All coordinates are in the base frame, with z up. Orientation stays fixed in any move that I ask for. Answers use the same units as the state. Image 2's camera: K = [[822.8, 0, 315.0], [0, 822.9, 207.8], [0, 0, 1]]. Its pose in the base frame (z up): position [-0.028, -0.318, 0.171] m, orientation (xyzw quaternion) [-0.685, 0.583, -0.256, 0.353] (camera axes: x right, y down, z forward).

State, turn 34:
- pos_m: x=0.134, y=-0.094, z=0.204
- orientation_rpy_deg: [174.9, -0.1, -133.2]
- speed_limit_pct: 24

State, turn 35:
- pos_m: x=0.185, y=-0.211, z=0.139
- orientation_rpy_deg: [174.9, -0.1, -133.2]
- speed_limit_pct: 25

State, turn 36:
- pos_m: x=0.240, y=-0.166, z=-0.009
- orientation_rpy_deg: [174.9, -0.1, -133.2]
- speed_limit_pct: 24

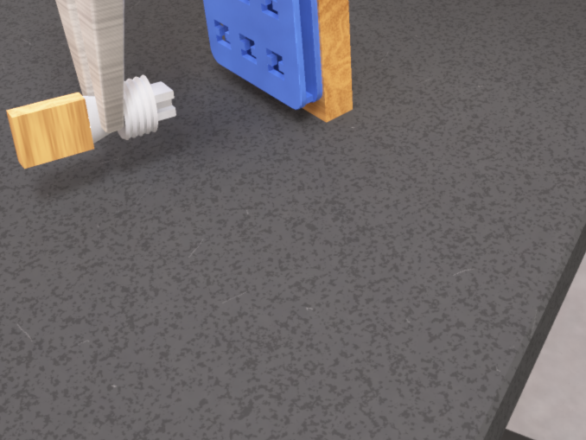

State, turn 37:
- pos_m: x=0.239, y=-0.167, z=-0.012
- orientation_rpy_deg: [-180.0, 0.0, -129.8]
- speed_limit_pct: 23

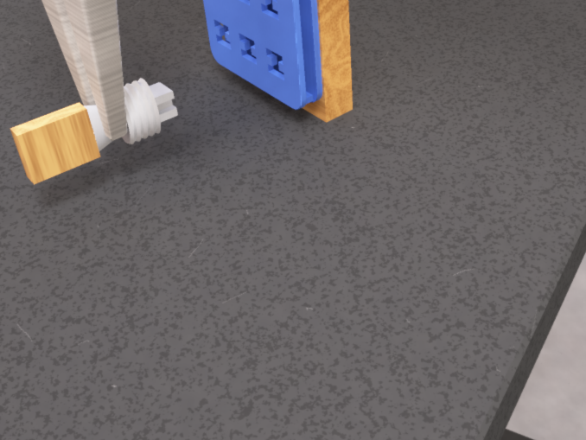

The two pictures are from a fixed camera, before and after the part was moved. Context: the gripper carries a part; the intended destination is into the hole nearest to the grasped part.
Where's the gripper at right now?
x=0.239, y=-0.167, z=-0.012
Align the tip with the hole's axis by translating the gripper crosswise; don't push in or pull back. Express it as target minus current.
x=-0.003, y=-0.004, z=-0.003
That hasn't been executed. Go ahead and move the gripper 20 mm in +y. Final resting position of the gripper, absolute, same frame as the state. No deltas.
x=0.239, y=-0.147, z=-0.012
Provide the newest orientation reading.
[-180.0, 0.0, -129.8]
